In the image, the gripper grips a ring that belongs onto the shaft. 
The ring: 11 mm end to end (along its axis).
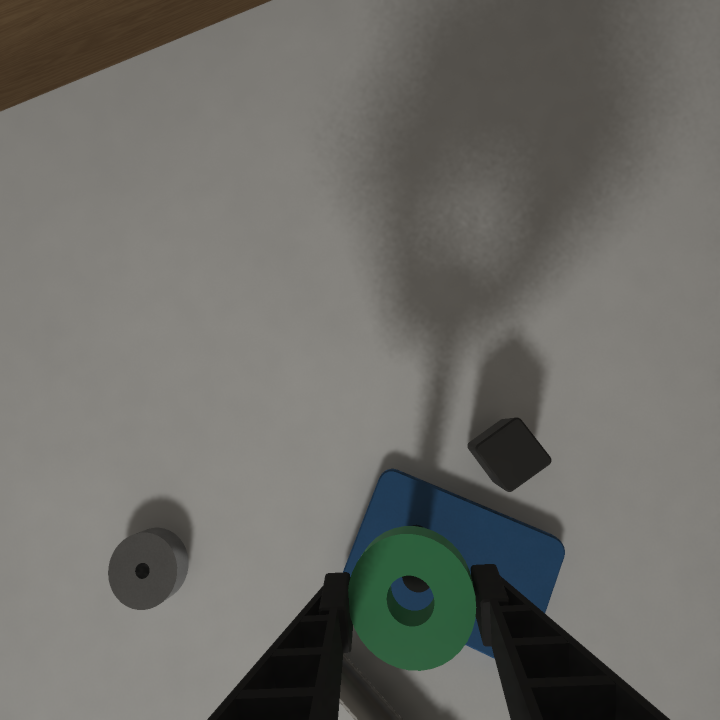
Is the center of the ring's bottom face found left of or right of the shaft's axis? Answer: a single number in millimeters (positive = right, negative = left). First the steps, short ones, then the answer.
Leading end at [412, 587], shaft at [417, 575]
Gap along the axis ≈ 10.8 mm
Pushed straight on, it lands at [413, 575]
Its miss has a component of 4.7 px left
Scale that way ≈ 3.26 px/mm
Offset = 4.7 / 3.26 = 1.4 mm
Answer: -1.4
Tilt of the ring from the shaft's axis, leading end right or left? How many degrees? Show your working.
Leading end at [412, 587]
10 mm back along its center line: [410, 599]
If it were straight, that would be at [412, 599]
The difference has a component of 2.3 px left
At about 3.8 px/mm, that's 2.3 / 3.8 = 0.6 mm
Its rear end leans asin(0.6 / 10) = 3° that way, so its leading end points right
Answer: Right, 3°
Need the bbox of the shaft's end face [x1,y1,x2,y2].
[401, 559, 433, 592]
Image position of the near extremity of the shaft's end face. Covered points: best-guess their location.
[417, 559]
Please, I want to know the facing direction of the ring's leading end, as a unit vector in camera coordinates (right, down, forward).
[0.18, 0.15, 0.97]
